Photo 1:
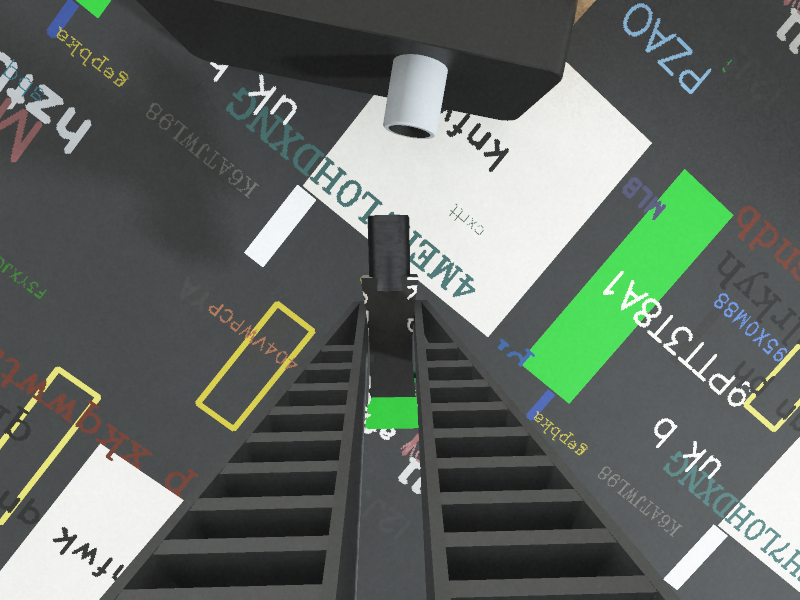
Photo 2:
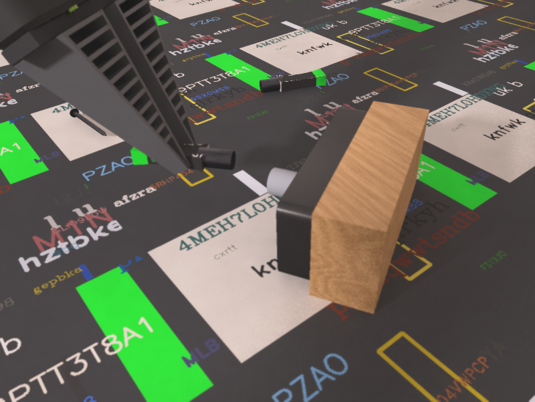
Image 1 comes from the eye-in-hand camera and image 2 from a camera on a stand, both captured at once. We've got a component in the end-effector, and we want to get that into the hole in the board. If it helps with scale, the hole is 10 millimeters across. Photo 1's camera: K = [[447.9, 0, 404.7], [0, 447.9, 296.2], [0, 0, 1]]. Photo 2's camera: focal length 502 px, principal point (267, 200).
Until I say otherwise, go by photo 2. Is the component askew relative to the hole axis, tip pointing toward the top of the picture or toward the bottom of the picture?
Up

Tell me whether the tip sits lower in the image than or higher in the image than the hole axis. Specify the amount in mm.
Higher, 5.5 mm

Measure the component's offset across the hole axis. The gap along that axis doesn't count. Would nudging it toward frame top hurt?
Yes

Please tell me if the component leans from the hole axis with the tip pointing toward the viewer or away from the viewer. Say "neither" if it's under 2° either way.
Away

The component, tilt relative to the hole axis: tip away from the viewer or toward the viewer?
Away

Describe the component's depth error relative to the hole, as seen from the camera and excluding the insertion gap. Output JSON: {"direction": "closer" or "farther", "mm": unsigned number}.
{"direction": "closer", "mm": 2.1}

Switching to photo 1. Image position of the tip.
(388, 215)

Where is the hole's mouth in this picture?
(409, 131)

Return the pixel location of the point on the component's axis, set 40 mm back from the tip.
(392, 386)

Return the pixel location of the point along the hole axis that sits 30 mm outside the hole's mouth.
(387, 258)

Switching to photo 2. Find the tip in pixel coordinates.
(233, 160)

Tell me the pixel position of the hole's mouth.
(271, 180)

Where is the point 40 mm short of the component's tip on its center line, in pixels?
(154, 152)

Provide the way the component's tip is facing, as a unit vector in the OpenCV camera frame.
[0.98, 0.11, -0.18]

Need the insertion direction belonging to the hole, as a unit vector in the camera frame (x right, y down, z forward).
[0.92, 0.22, -0.32]

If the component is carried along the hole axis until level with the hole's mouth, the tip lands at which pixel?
(272, 168)

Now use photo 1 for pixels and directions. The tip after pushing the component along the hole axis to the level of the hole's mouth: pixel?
(403, 124)

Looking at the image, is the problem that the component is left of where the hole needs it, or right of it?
It's left of it.

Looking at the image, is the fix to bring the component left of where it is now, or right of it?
The fix is to bring it right.

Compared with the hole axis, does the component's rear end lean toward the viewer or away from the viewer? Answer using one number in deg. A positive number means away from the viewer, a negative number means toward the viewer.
0
